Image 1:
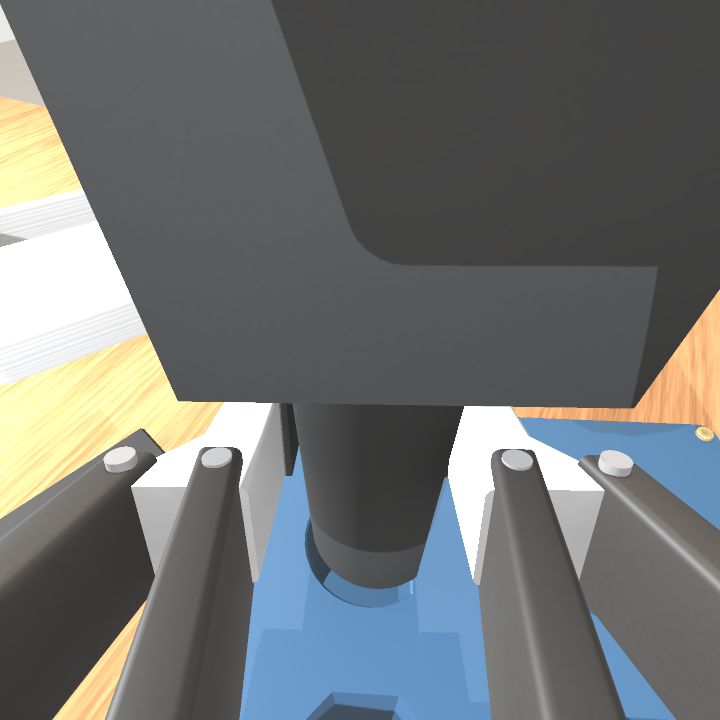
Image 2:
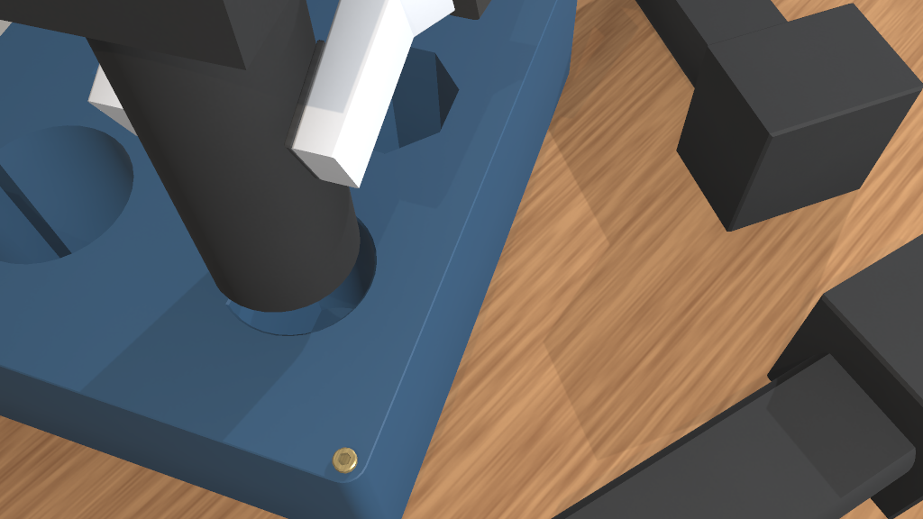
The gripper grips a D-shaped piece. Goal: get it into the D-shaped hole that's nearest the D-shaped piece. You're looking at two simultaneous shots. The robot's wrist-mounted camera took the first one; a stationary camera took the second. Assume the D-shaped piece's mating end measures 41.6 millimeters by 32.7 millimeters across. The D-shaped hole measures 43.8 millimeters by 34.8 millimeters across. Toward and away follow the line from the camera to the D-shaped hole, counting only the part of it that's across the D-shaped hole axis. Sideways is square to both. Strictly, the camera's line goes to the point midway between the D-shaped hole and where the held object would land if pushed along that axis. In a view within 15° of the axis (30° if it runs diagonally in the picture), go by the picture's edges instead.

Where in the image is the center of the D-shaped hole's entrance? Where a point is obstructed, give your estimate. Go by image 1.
x=371, y=536

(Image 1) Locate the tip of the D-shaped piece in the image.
x=376, y=522

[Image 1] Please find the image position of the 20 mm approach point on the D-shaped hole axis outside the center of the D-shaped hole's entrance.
x=372, y=508

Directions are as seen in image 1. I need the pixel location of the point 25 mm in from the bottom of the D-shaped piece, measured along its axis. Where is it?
x=379, y=485

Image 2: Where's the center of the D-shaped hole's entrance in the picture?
x=297, y=264

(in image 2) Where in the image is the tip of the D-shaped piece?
x=284, y=248

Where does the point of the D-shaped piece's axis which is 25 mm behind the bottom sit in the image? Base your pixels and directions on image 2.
x=264, y=192

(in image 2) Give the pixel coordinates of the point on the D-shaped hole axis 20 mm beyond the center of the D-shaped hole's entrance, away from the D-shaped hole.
x=282, y=225

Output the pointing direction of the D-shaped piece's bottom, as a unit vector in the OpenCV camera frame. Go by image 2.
[0.03, 0.54, 0.84]

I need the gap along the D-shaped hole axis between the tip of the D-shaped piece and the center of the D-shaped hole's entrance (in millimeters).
8.9

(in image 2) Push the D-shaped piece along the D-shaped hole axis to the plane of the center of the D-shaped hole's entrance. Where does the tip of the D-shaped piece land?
x=291, y=264

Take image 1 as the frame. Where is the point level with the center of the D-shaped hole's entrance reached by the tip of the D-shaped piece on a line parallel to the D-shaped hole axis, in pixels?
x=375, y=534

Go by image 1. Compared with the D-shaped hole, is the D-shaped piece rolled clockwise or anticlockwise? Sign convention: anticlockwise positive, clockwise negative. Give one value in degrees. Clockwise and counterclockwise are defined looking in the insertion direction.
2

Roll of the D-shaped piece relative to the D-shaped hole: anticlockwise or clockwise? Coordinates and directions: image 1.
Anticlockwise

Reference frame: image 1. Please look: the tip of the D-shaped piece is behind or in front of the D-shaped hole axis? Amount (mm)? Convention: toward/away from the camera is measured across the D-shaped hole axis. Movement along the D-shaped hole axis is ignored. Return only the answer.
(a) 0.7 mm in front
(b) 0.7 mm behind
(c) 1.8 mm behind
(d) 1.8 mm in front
b

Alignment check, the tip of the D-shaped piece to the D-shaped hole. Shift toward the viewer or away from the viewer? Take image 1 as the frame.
Toward

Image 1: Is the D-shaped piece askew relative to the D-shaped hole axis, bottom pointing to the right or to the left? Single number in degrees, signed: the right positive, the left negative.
-1

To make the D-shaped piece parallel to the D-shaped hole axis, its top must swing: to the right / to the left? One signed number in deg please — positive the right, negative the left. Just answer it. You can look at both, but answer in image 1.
-1

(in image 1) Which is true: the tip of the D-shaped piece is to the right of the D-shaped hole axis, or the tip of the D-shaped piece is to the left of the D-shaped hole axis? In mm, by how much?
1.5 mm right

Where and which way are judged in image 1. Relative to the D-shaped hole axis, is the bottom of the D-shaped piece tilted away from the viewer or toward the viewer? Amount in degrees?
2 degrees away
